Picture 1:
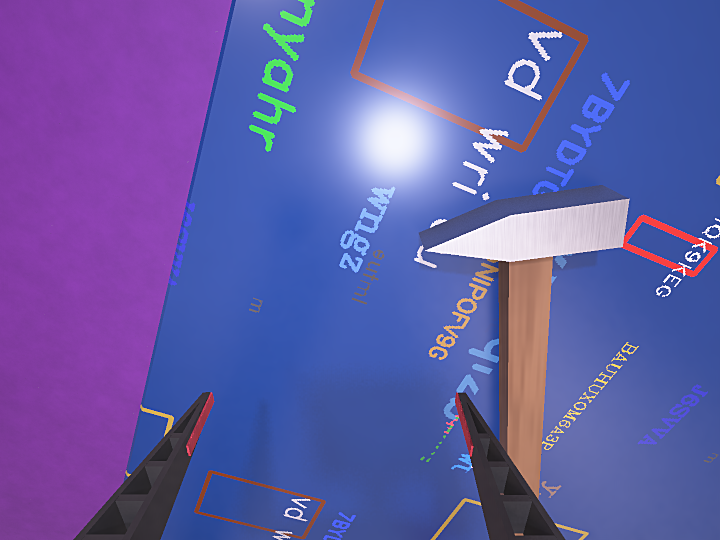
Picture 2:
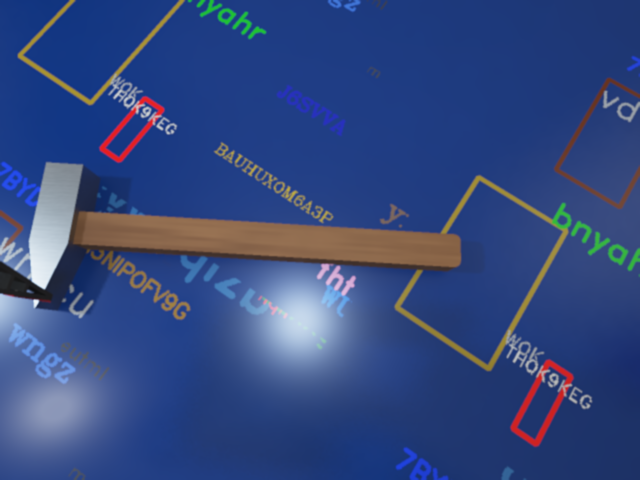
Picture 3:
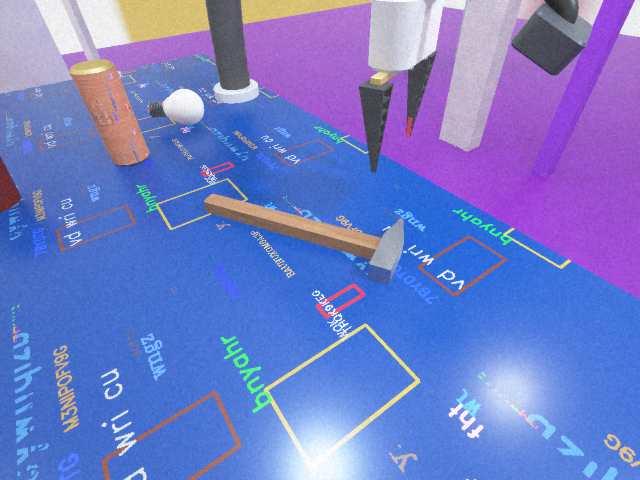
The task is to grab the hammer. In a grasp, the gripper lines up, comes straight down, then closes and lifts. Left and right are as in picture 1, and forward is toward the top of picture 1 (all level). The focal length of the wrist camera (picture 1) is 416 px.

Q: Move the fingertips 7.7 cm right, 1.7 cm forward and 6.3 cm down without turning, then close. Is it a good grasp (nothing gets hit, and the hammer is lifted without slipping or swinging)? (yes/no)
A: yes
